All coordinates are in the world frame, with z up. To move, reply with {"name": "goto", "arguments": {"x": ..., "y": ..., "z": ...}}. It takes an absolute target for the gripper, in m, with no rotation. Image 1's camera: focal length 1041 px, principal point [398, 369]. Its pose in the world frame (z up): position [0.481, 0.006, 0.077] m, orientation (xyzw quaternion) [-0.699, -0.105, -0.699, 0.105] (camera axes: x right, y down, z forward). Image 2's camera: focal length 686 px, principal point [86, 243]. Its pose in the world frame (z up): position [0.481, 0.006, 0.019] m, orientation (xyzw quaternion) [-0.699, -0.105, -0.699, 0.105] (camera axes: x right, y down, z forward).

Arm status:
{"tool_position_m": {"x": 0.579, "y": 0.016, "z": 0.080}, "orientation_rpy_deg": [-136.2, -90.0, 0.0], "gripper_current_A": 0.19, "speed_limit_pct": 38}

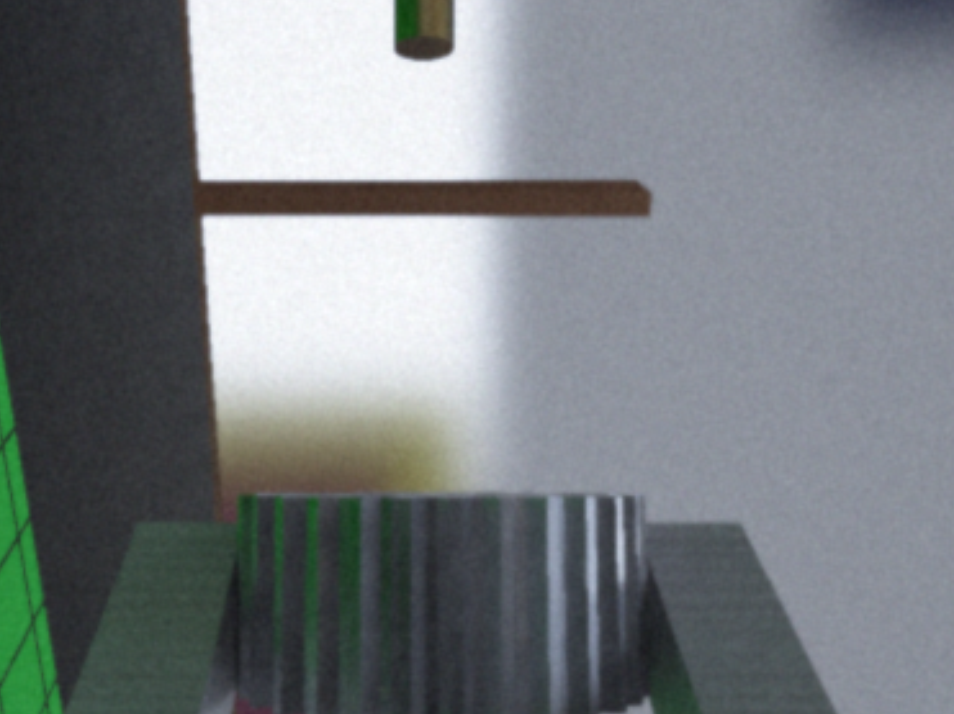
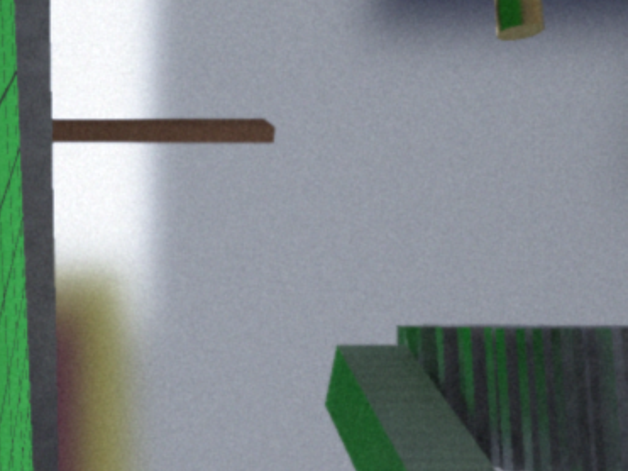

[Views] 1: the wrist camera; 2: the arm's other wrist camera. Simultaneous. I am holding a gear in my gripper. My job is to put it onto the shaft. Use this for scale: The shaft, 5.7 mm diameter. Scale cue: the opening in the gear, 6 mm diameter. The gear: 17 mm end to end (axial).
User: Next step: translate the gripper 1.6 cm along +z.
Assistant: {"name": "goto", "arguments": {"x": 0.579, "y": 0.016, "z": 0.096}}

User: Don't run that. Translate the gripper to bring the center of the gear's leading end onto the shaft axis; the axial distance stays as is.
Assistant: {"name": "goto", "arguments": {"x": 0.577, "y": 0.016, "z": 0.079}}
